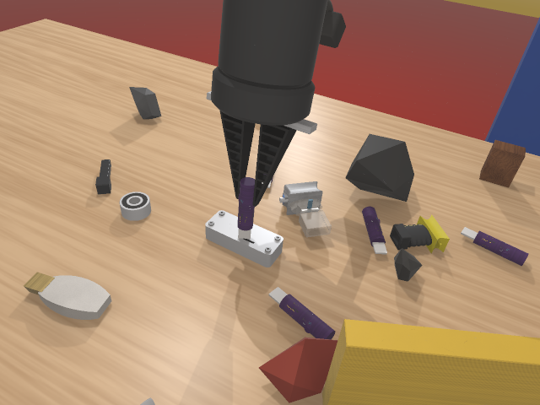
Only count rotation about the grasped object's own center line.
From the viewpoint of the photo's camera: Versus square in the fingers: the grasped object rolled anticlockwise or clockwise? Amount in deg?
32 deg anticlockwise
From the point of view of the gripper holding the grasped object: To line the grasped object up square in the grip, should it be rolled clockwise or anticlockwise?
clockwise
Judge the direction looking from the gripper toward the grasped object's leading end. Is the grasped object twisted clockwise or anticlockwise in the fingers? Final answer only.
anticlockwise
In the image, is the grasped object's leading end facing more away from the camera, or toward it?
away
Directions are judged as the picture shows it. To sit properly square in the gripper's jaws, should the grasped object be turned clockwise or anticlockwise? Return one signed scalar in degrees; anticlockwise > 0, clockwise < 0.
-32
